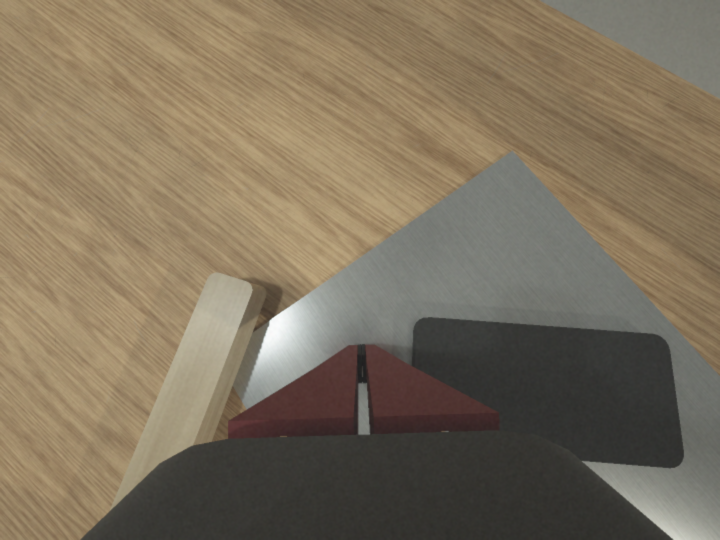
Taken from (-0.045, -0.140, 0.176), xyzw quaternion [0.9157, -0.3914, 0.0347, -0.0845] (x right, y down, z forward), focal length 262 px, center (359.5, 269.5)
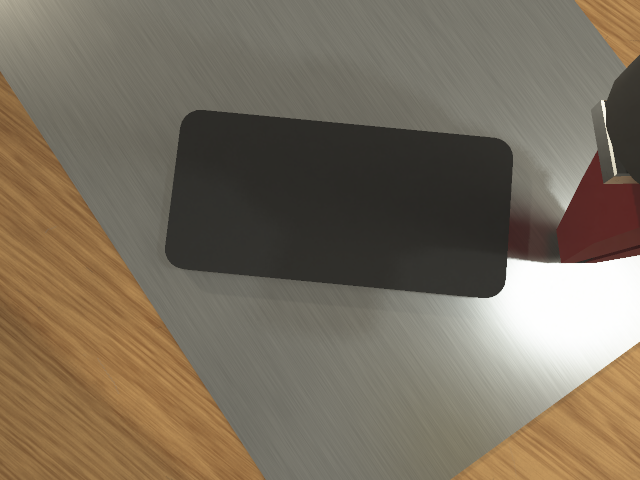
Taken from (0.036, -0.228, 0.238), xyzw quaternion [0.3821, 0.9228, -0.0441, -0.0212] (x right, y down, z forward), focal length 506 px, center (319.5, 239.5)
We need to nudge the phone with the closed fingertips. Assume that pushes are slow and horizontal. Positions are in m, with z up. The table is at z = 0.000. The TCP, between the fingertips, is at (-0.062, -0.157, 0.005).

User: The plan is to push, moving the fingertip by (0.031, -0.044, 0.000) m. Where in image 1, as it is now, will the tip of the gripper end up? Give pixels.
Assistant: (446, 370)

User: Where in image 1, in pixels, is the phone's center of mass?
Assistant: (539, 386)

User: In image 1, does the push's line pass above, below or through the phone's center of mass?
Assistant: Through it

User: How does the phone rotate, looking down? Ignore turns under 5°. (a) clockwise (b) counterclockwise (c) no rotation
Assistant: c
